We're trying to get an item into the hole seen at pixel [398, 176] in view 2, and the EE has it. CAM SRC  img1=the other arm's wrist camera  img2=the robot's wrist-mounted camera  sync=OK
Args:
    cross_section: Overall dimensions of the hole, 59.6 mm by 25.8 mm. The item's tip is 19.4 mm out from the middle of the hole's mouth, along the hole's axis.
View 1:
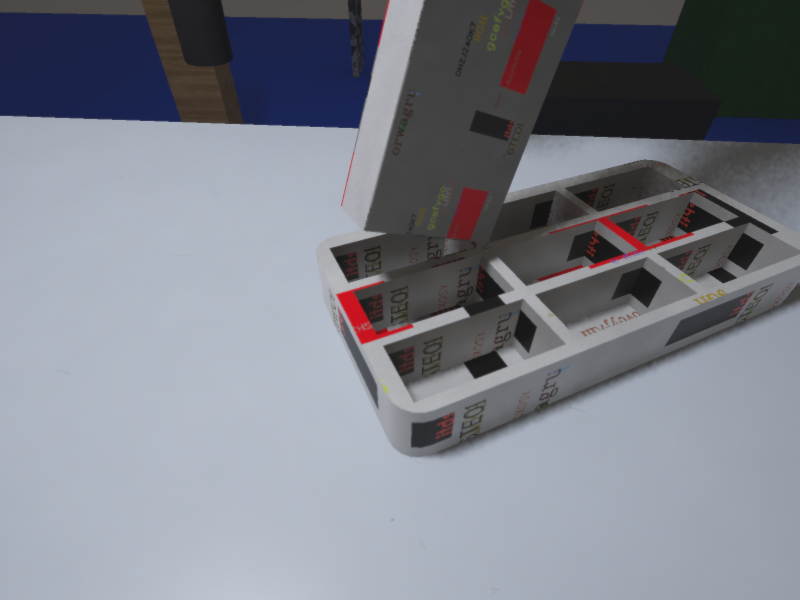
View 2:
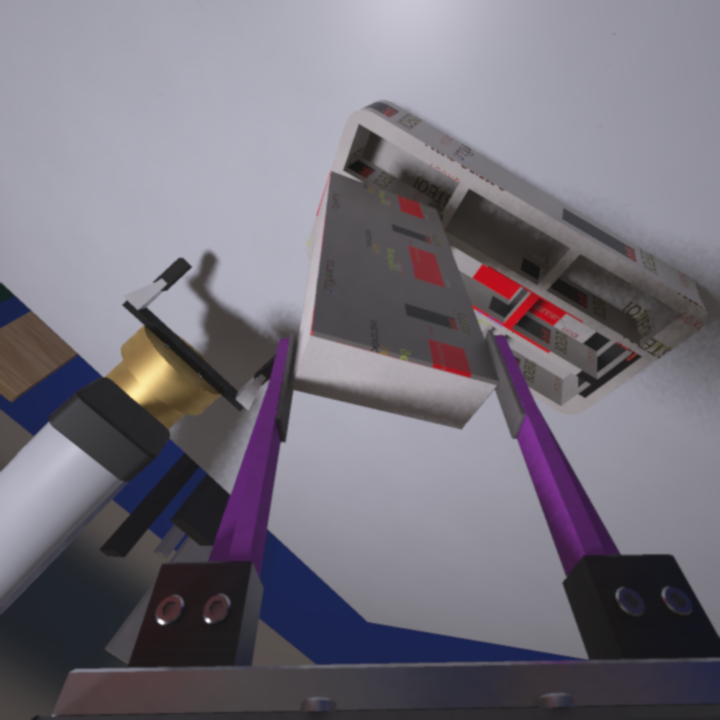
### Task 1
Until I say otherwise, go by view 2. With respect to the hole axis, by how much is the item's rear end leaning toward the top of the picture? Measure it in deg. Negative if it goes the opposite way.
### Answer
0
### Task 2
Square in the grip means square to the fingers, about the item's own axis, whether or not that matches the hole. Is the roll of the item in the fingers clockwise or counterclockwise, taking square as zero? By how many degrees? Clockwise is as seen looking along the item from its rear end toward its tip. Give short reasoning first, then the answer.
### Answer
Across its tip, its midline runs from (325, 193) to (425, 228)
Square in the fingers, that would run from (322, 212) to (430, 210)
So it's rolled about 21° clockwise
Answer: clockwise, 21°
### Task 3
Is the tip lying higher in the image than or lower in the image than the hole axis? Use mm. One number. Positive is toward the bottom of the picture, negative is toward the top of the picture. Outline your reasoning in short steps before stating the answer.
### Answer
Tip at (376, 211), hole at (398, 176)
Gap along the axis ≈ 19.4 mm
Pushed straight in, it lands at (389, 198)
Its miss has a component of 23.5 px toward the bottom of the picture
Scale that way ≈ 1.89 px/mm
Offset = 23.5 / 1.89 = 12.4 mm
Answer: 12.4
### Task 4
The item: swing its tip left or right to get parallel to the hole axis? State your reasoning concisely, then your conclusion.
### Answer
Tip at (376, 211)
50 mm back along its center line: (381, 257)
If it were straight, that would be at (336, 252)
The difference has a component of 42.5 px right
At about 2.16 px/mm, that's 42.5 / 2.16 = 19.7 mm
Its rear end leans asin(19.7 / 50) = 23° that way, so its tip points left
Answer: right
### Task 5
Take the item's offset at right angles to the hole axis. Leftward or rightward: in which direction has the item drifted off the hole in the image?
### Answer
Leftward
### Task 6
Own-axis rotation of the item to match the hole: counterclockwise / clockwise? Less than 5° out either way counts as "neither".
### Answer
neither
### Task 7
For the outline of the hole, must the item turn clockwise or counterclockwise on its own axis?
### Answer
clockwise
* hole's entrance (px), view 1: (402, 247)
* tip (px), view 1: (416, 226)
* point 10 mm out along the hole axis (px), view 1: (402, 228)
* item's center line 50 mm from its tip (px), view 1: (458, 93)
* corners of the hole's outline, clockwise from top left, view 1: (329, 248), (447, 217), (474, 247), (348, 283)
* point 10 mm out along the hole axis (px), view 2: (392, 182)
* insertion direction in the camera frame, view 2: [0.38, -0.61, 0.69]
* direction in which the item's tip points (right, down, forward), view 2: [-0.01, -0.67, 0.75]
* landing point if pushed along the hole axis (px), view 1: (415, 264)
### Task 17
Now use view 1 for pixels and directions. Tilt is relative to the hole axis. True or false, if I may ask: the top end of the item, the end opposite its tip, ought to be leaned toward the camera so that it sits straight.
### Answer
True
